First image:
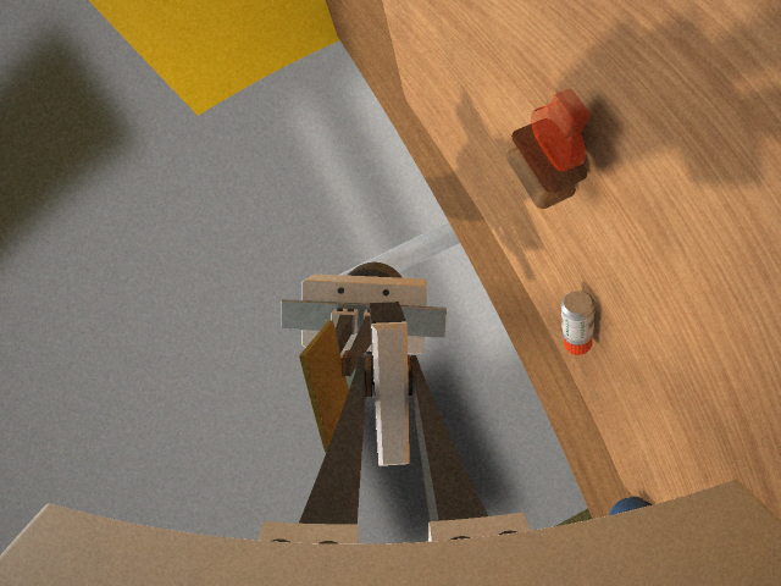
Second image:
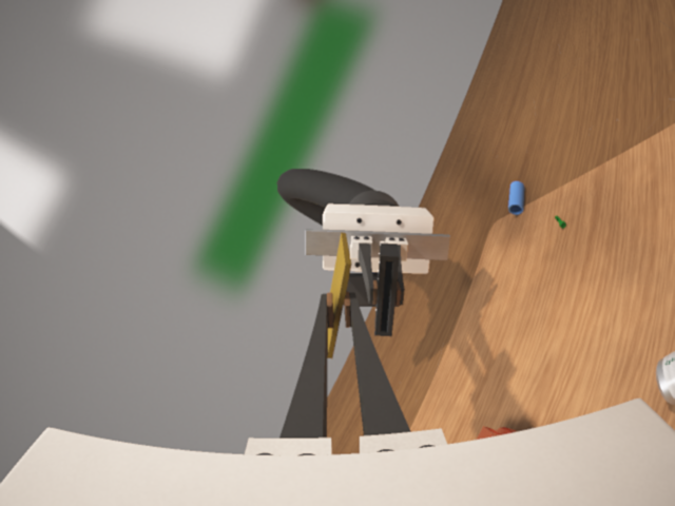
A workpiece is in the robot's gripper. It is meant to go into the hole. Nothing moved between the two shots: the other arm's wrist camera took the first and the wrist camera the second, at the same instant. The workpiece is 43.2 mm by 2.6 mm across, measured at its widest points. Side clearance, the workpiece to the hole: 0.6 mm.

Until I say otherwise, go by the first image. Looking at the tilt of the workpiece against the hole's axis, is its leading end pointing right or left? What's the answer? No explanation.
Left
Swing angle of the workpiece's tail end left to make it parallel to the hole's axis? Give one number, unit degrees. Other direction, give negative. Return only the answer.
7
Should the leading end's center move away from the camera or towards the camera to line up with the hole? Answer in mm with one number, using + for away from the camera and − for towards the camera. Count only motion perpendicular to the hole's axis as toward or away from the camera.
-18.9
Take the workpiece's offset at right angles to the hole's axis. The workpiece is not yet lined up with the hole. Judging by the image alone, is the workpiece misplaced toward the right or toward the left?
Toward the left
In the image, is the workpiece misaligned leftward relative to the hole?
Yes
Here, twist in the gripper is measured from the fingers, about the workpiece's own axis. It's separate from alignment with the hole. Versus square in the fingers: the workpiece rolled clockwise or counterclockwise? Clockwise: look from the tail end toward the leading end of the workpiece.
Clockwise
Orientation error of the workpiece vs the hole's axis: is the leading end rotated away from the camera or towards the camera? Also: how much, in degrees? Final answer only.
Towards, 2°
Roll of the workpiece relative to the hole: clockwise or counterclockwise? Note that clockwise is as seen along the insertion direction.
Clockwise
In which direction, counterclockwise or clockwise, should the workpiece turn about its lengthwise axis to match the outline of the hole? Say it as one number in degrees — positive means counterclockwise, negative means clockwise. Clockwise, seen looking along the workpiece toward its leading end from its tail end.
9
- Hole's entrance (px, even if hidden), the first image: (386, 367)
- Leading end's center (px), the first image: (314, 406)
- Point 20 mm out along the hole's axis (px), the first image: (383, 349)
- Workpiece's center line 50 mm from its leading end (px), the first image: (336, 365)
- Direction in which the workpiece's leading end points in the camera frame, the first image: [-0.05, 0.19, -0.98]
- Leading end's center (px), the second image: (336, 269)
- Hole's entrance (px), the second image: (386, 298)
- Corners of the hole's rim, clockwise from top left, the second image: (385, 261), (392, 261), (386, 331), (380, 331)
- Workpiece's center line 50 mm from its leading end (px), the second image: (338, 305)
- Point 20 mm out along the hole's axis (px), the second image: (386, 314)
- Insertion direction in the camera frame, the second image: [0.11, -0.32, 0.94]
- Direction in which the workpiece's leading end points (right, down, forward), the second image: [-0.02, -0.27, 0.96]
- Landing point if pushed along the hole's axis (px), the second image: (336, 268)
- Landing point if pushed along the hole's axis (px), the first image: (314, 408)
